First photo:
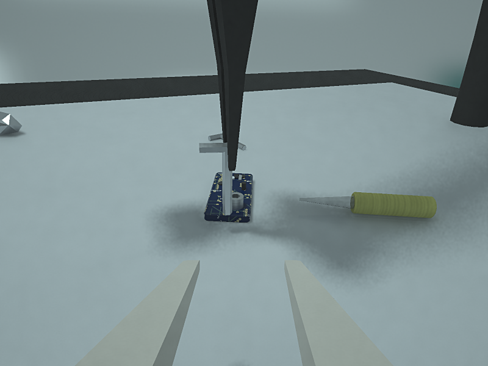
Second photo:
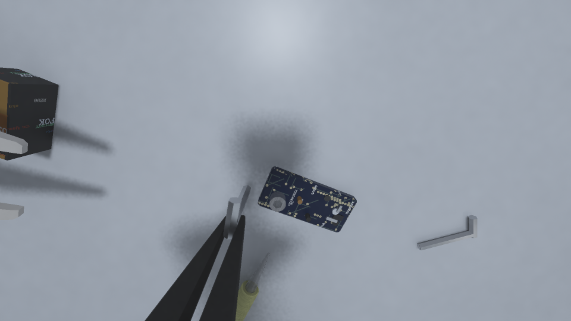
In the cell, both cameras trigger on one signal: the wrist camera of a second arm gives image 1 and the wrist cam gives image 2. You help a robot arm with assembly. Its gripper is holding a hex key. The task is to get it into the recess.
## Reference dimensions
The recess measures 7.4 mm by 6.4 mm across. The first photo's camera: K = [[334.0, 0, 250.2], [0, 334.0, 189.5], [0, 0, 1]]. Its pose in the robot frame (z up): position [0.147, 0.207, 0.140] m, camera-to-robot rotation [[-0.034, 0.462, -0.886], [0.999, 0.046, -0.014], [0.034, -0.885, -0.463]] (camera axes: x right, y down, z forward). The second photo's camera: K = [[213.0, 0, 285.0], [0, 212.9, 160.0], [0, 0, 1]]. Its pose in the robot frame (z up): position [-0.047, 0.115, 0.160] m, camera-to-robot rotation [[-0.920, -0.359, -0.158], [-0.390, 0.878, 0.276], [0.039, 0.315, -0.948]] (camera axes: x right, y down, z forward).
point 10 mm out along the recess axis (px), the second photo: (277, 211)
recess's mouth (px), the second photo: (277, 204)
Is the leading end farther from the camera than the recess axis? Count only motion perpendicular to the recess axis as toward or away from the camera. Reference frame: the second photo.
no
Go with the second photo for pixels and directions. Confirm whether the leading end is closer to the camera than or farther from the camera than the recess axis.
closer
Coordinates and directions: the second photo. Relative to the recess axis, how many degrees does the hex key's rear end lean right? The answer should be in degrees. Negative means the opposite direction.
-2.5
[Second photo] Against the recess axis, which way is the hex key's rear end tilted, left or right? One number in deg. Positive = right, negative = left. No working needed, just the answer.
-2.5
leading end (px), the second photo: (247, 188)
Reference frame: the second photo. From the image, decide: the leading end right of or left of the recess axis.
left
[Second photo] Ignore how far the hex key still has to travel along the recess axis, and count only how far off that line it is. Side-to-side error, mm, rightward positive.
-24.2 mm
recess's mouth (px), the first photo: (235, 196)
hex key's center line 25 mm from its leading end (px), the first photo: (227, 181)
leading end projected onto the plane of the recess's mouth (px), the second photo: (247, 188)
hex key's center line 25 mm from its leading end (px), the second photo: (240, 205)
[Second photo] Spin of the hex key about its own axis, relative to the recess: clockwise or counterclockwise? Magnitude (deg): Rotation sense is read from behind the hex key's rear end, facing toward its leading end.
Hard to tell from this view: somewhere between 6.0 degrees counterclockwise and 34.0 degrees counterclockwise. A closer look or another angle would help.
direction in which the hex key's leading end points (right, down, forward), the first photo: [-0.03, 0.86, 0.50]
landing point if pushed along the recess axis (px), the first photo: (227, 213)
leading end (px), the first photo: (227, 213)
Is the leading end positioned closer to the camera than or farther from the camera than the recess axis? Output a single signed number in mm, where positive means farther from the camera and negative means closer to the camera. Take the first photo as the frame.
-25.6
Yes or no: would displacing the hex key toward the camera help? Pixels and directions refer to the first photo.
No
